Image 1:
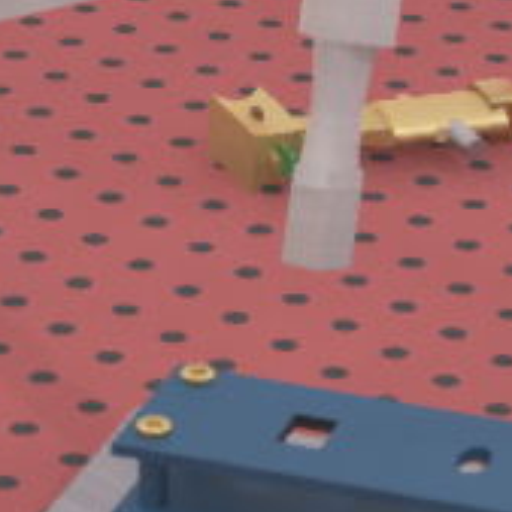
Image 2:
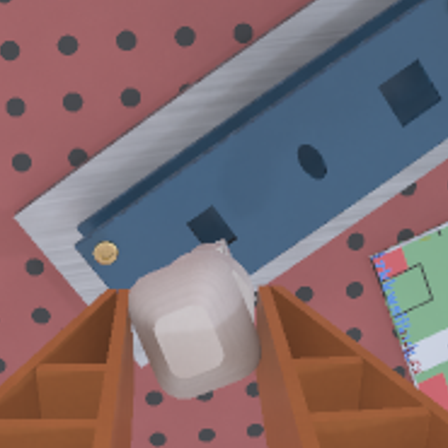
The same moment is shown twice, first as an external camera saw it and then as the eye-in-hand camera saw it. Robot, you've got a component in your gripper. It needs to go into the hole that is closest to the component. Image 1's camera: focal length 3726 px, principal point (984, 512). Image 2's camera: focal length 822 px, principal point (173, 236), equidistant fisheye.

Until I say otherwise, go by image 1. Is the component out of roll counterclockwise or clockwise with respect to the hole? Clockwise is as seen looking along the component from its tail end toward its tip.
clockwise

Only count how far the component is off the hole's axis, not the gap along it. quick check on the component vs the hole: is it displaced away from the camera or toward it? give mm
away from the camera, 3 mm

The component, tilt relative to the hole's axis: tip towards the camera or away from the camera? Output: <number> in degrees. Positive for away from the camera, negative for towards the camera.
-16

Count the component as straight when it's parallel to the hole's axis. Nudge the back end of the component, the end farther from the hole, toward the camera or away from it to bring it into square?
Toward the camera

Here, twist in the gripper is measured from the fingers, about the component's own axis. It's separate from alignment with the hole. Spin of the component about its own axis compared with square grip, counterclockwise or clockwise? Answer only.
counterclockwise

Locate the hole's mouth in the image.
(307, 430)

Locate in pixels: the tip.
(315, 265)

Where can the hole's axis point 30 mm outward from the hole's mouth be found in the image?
(311, 270)

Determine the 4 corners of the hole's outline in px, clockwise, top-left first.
(295, 413), (339, 421), (319, 448), (275, 440)

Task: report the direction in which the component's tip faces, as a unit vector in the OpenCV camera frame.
[-0.16, 0.97, 0.18]

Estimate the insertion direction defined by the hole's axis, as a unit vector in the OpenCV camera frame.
[-0.11, 0.88, 0.46]

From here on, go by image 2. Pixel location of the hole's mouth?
(212, 231)

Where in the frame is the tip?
(217, 267)

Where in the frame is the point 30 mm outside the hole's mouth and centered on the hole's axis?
(227, 279)

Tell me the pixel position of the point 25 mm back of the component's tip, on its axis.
(210, 286)

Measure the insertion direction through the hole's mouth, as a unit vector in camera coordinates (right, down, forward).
[-0.06, -0.34, 0.94]

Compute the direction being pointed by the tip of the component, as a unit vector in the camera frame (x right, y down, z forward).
[0.10, -0.09, 0.99]

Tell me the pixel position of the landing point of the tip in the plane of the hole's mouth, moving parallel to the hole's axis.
(203, 221)

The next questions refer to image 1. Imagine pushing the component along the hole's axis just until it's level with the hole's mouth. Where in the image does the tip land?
(311, 422)

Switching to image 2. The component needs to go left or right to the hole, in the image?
Right
